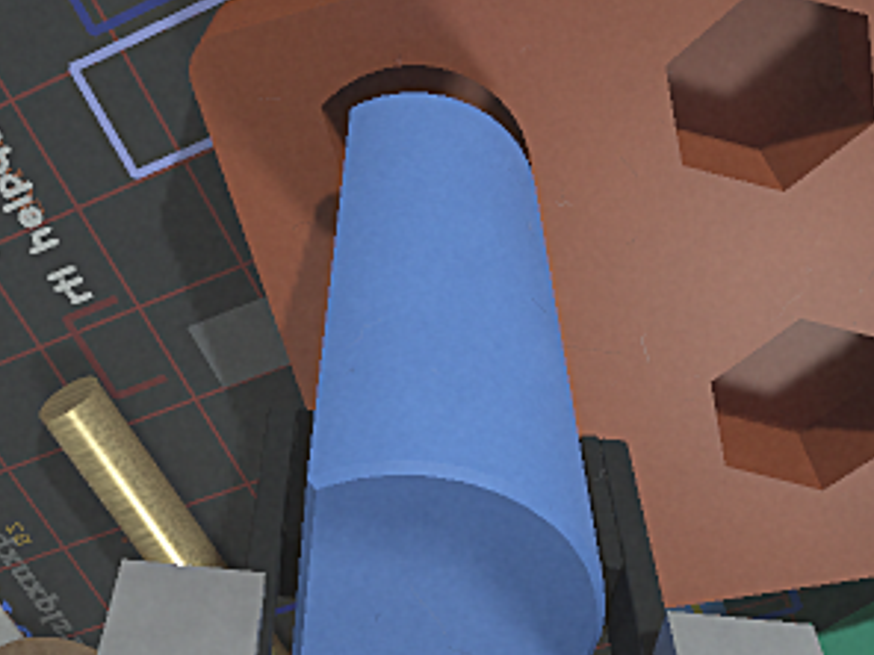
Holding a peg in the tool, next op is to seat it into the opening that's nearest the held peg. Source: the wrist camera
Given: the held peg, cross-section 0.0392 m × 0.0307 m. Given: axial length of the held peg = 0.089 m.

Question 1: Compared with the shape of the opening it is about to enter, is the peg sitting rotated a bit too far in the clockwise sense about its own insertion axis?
Yes
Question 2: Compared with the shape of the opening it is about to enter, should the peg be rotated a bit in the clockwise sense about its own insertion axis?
No
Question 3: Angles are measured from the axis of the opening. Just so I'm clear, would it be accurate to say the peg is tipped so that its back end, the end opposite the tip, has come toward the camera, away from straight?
No
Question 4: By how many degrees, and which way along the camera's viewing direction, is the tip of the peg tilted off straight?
3.4° toward the camera
